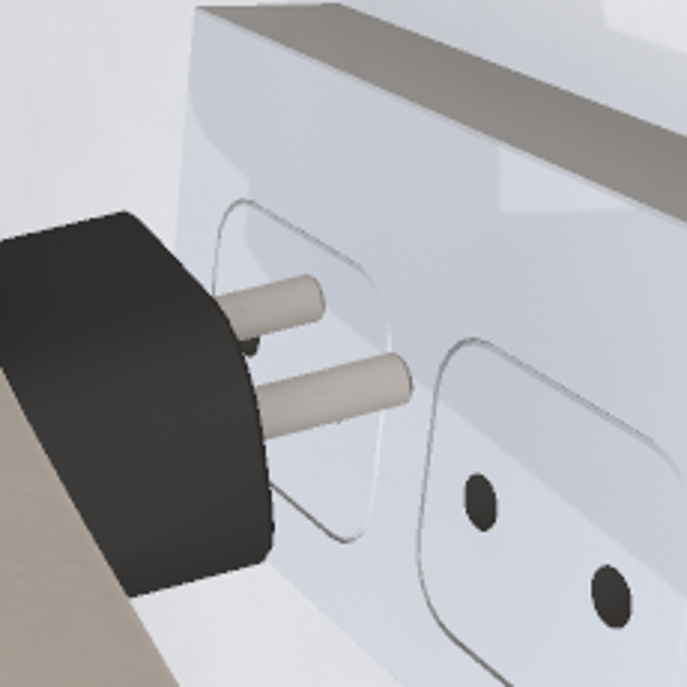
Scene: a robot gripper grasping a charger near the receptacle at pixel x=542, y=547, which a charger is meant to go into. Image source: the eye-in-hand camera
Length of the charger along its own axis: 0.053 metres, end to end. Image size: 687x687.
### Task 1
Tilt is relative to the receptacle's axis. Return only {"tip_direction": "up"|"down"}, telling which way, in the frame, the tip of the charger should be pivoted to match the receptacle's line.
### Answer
{"tip_direction": "down"}
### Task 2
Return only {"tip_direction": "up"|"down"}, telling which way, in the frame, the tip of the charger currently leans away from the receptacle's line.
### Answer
{"tip_direction": "up"}
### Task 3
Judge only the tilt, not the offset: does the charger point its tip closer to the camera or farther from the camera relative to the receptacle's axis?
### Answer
closer
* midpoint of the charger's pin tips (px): (359,334)
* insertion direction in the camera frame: [0.93, -0.05, 0.35]
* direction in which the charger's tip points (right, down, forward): [0.96, -0.22, 0.15]
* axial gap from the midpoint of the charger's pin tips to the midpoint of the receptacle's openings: 15.6 mm
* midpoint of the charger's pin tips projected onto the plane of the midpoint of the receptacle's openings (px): (511,320)
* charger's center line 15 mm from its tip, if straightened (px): (203,348)
